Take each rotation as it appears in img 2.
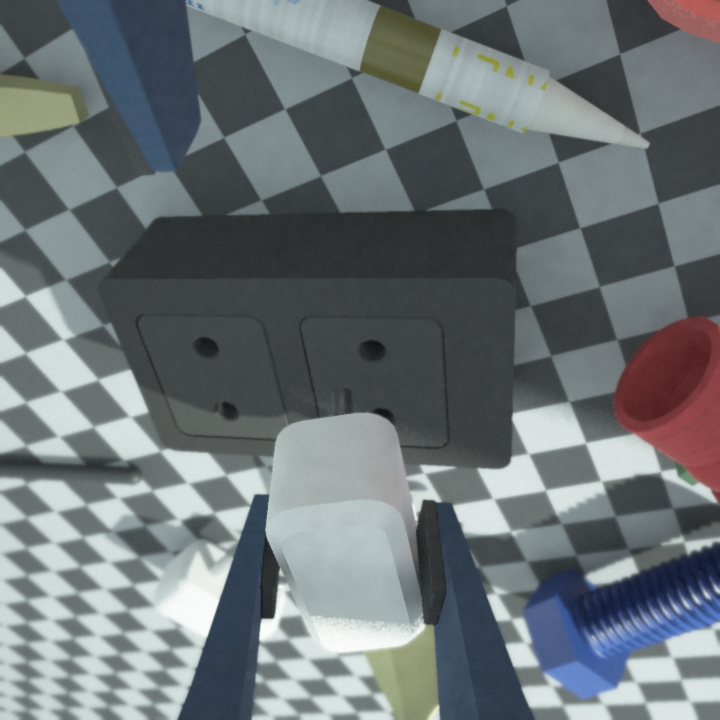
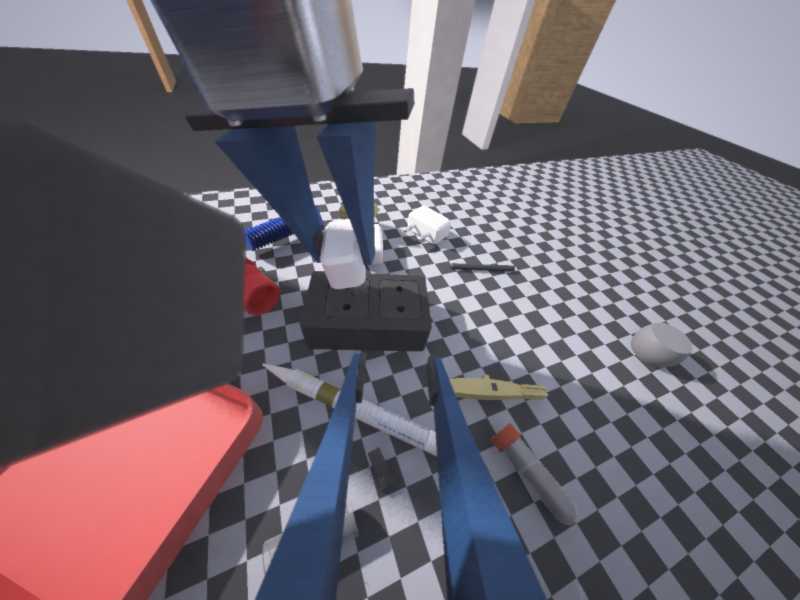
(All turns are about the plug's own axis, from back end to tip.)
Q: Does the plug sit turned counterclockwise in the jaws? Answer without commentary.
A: Yes
